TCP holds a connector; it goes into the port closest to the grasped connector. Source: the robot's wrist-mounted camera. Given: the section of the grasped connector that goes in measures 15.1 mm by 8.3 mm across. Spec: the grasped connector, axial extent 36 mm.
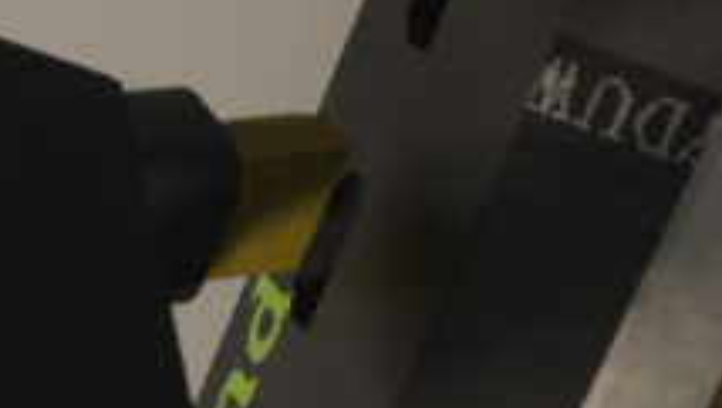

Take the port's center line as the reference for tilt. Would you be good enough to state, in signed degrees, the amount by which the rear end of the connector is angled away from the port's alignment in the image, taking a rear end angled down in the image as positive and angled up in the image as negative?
+21°
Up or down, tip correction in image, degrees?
Down 21°
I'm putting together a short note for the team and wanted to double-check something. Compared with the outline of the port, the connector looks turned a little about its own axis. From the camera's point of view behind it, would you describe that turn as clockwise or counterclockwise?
Clockwise
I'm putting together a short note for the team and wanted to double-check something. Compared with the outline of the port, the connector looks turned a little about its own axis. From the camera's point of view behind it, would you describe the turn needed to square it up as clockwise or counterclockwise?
Counterclockwise
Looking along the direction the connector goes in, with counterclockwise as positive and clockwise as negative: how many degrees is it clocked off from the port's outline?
-22°
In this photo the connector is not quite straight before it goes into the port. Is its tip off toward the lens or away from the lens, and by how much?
Away from the lens, 20°
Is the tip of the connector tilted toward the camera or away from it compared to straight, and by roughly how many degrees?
Away from the camera, 20°
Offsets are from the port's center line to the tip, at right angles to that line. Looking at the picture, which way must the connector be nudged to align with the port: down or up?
Down
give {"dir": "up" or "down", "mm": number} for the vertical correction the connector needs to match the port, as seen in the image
{"dir": "down", "mm": 5.2}
